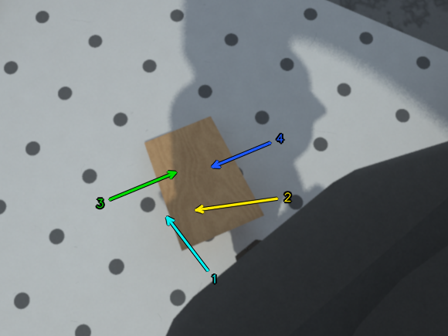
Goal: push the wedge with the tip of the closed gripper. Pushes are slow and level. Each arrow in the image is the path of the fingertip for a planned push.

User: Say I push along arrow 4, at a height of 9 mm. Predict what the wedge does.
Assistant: It slides, and turns counterclockwise by about 20° (seen from above).
